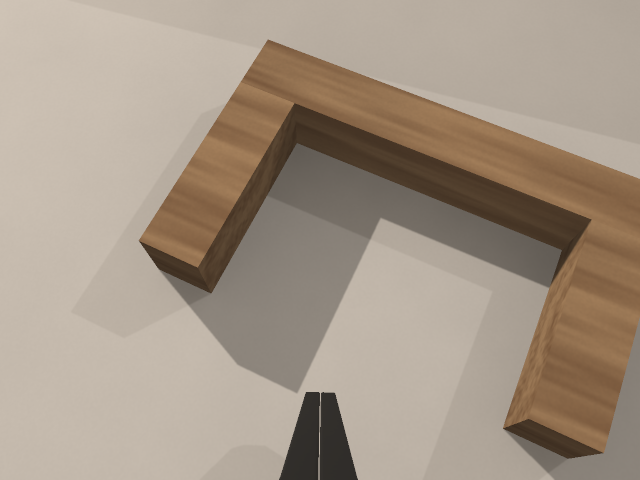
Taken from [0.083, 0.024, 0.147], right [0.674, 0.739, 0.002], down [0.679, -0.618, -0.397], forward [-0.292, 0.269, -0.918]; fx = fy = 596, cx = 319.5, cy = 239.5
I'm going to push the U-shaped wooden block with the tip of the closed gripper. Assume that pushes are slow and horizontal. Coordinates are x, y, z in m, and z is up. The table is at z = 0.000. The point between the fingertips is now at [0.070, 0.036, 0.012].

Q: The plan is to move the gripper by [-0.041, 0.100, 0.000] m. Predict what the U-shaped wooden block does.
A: It slides along with almost no turn.

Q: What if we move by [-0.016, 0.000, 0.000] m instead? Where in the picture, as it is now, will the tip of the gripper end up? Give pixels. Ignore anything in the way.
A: [272, 358]
